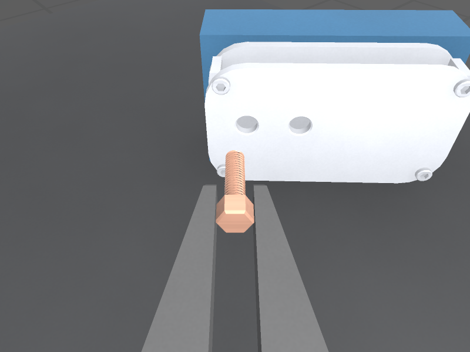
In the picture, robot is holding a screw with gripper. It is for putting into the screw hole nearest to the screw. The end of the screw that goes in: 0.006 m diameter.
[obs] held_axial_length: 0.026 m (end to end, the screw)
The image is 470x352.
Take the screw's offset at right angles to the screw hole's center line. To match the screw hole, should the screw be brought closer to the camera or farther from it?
Closer
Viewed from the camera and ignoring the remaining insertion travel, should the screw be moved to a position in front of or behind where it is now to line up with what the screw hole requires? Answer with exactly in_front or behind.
in_front
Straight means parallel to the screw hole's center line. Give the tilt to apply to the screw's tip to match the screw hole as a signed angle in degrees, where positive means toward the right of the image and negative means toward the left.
+2.1°
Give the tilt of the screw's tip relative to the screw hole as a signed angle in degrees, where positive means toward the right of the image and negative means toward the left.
-2.1°
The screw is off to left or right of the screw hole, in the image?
Left
